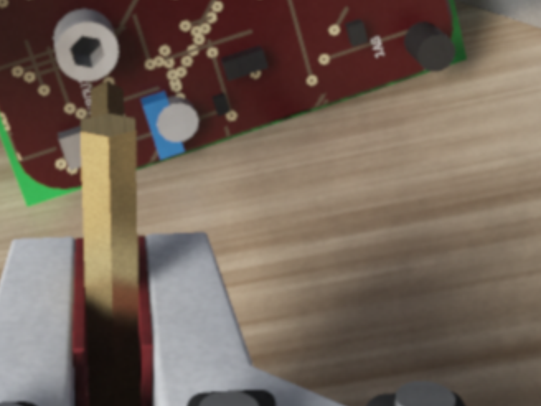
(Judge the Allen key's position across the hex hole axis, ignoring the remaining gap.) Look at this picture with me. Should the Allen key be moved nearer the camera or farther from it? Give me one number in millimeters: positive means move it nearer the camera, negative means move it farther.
+1 mm
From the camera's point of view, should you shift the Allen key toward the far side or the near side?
The near side
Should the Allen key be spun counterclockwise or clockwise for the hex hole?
Counterclockwise
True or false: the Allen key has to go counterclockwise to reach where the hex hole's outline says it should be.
True.
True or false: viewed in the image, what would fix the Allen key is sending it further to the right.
False
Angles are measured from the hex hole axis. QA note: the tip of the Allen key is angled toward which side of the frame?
Right
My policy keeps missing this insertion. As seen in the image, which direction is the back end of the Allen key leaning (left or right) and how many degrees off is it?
Left, 5 degrees
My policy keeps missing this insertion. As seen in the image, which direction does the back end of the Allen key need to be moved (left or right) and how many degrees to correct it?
Right, 5 degrees
